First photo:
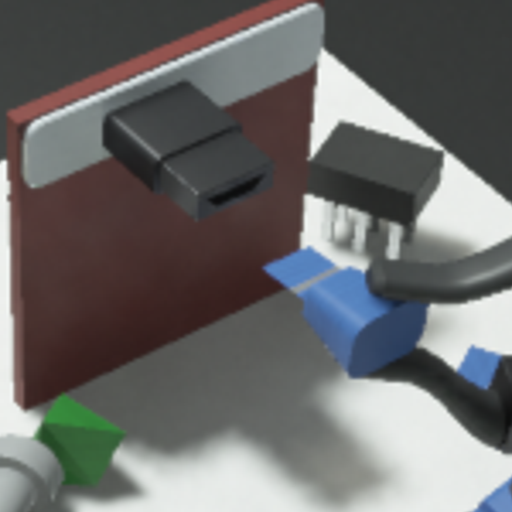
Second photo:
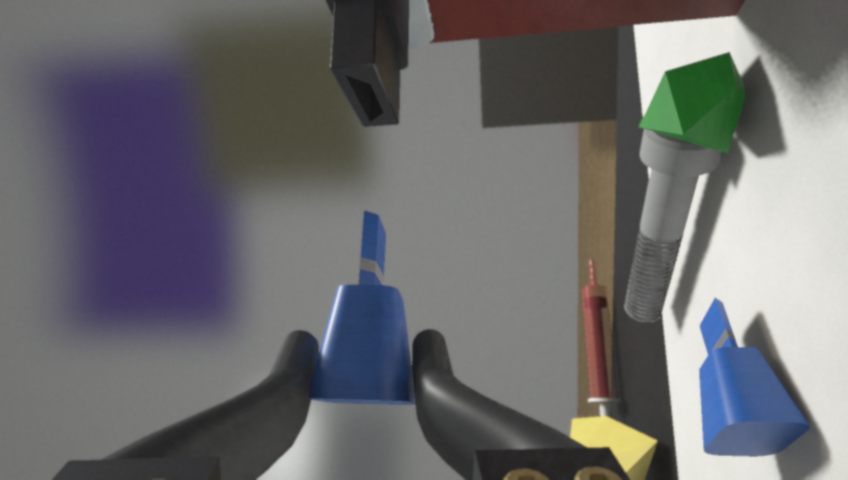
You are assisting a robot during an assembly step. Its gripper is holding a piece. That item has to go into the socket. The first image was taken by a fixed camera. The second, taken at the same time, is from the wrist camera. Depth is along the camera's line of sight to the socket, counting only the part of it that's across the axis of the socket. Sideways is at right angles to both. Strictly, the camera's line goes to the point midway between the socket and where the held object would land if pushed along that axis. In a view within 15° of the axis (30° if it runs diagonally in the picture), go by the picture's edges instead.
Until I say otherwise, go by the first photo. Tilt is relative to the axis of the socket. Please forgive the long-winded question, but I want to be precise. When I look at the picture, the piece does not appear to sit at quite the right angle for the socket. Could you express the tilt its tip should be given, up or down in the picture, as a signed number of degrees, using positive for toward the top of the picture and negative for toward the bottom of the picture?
+4°

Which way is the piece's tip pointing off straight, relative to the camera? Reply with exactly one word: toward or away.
toward

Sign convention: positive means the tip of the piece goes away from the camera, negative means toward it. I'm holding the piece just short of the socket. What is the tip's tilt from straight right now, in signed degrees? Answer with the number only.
-2

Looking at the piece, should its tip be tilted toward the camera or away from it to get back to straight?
away

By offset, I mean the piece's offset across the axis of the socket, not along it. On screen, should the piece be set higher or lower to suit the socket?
higher

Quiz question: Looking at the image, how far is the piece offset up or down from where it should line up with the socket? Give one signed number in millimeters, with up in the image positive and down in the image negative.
-5.2 mm

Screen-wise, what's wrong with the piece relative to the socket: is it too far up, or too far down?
It's too far down on the screen.

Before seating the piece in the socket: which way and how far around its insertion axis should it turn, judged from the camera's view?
counterclockwise 5°

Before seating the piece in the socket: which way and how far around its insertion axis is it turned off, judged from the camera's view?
clockwise 5°

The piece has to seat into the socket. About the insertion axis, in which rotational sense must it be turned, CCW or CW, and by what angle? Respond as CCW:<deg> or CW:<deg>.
CCW:5

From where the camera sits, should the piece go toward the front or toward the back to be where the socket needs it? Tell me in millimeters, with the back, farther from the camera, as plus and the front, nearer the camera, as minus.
+1.7 mm

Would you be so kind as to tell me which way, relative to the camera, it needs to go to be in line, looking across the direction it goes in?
Away from the camera

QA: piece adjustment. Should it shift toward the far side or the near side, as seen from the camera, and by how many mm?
Far side, 1.7 mm
